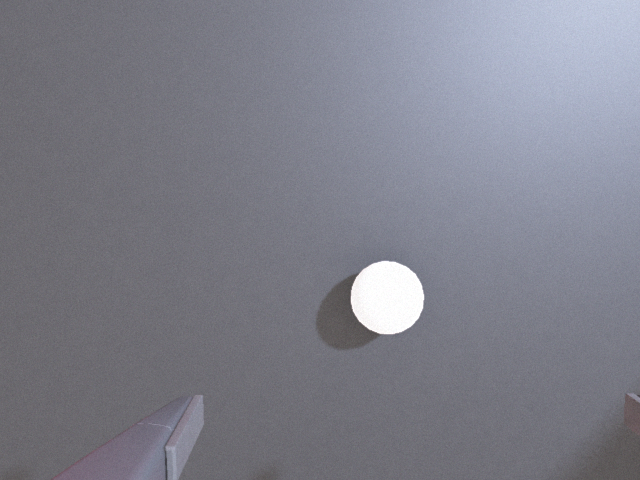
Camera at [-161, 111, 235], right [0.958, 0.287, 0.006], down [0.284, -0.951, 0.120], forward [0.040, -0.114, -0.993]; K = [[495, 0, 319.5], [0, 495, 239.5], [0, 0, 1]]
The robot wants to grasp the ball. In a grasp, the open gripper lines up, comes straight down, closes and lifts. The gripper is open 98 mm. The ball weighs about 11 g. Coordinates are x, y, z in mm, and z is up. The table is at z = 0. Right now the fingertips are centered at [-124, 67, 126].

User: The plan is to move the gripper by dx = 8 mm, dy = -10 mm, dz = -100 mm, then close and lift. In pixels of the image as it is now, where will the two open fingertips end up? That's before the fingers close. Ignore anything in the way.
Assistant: [267, 329] and [491, 329]

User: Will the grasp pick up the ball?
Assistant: No
